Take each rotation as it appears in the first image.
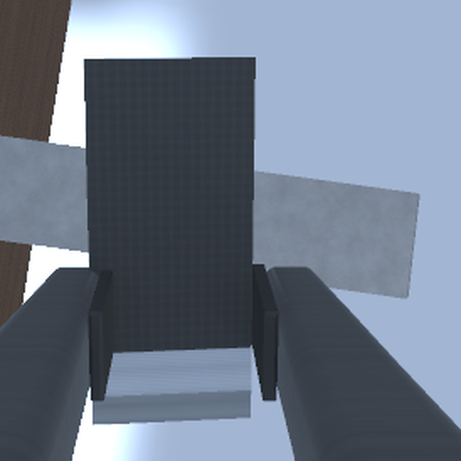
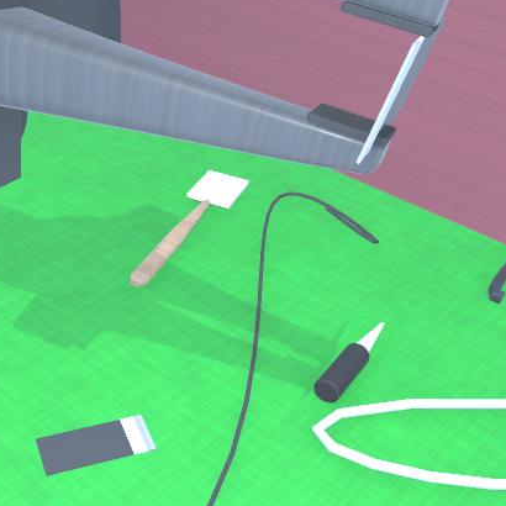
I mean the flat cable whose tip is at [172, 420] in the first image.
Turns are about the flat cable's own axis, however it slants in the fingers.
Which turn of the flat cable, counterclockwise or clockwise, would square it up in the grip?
clockwise
